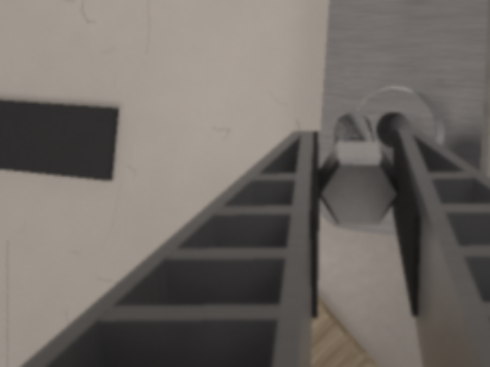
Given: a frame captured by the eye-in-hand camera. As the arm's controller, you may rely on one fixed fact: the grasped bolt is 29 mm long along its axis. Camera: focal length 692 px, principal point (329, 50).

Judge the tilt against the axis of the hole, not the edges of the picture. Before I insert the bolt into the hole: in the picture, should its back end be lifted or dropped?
Lifted
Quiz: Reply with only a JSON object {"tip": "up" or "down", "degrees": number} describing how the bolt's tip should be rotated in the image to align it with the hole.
{"tip": "down", "degrees": 22}
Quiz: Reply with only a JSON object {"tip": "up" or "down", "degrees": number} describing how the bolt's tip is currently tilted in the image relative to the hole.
{"tip": "up", "degrees": 22}
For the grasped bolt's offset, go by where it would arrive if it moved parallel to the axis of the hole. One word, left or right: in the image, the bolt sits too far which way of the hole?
left
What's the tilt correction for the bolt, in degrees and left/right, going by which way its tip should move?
16° right
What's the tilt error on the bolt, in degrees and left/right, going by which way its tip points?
16° left
